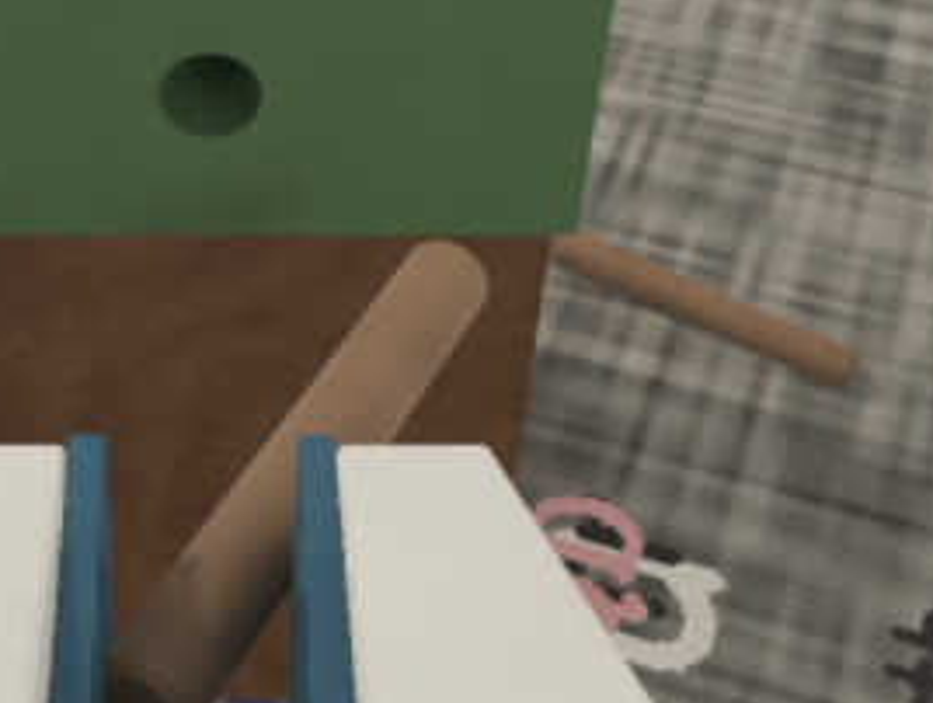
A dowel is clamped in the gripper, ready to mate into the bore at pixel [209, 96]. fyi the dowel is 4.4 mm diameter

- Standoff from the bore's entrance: 14.9 mm
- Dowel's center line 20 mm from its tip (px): [286, 503]
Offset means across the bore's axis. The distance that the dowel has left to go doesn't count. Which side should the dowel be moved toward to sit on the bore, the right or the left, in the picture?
left
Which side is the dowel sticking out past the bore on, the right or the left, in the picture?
right
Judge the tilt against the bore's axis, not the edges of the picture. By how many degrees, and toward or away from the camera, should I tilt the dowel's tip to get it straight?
12 degrees, toward the camera.
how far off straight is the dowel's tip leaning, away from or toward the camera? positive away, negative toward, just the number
+12°
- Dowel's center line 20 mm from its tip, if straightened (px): [494, 587]
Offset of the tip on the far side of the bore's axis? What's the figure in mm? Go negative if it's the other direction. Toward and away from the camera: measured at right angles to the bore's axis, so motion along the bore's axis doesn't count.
1.3
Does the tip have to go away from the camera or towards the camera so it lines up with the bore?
Towards
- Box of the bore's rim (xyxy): [158, 53, 261, 136]
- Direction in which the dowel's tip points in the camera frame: [0.44, -0.46, 0.77]
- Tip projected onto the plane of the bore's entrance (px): [423, 97]
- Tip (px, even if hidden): [449, 275]
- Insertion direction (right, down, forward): [0.00, -0.64, 0.77]
